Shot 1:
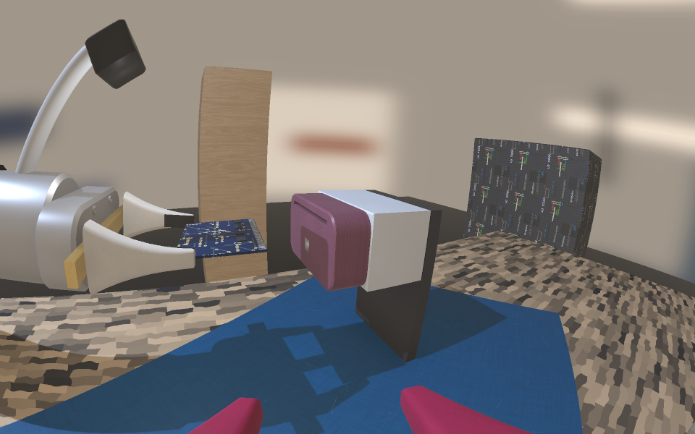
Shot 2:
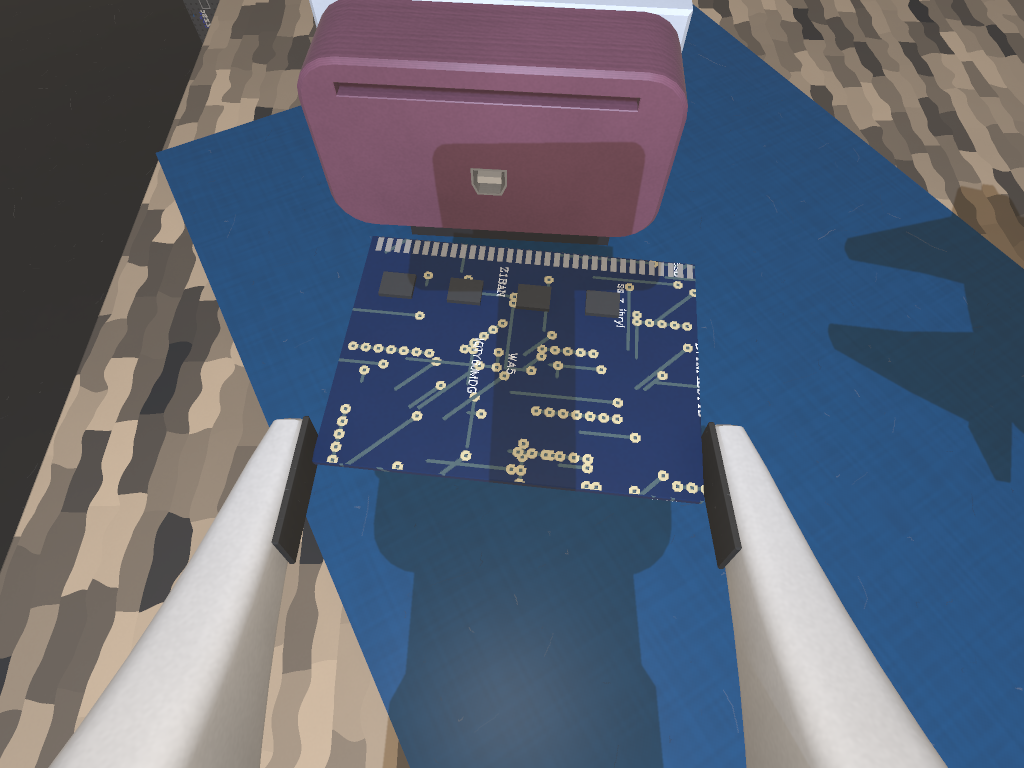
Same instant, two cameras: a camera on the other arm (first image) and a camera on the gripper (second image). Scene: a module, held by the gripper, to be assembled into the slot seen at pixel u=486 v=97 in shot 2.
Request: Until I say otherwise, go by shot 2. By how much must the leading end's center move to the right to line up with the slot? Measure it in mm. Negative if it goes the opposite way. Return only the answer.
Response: -13

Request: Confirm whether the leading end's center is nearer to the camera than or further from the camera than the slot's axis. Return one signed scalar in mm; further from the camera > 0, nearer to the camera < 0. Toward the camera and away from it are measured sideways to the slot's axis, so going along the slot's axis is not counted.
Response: 8

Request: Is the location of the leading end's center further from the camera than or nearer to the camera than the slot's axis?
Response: Further

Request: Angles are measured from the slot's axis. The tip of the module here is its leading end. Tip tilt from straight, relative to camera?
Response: 2.3° toward the camera.

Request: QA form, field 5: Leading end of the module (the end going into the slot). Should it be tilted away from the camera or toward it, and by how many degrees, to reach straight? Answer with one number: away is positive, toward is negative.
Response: 2.3°

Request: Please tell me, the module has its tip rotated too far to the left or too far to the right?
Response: Too far to the right.

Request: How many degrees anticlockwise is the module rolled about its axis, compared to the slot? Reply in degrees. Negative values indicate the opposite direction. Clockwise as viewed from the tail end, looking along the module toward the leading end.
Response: 0.0
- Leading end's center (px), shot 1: [259, 232]
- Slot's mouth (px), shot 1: [307, 211]
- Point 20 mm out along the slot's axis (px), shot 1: [280, 212]
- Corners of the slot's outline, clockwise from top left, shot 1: [293, 200], [326, 220], [326, 226], [293, 204]
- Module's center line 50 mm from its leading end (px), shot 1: [183, 238]
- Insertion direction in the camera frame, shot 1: [0.89, -0.05, 0.45]
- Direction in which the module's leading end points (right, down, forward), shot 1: [0.91, -0.08, 0.40]
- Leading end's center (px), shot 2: [532, 251]
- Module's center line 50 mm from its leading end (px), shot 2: [506, 474]
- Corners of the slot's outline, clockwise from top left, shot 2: [332, 82], [640, 98], [637, 111], [336, 95]
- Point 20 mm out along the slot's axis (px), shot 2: [478, 156]
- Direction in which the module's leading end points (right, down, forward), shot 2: [0.10, -0.89, 0.45]
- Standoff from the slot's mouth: 38 mm
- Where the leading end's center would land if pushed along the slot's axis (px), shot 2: [539, 134]
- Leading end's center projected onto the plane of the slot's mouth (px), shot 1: [313, 228]
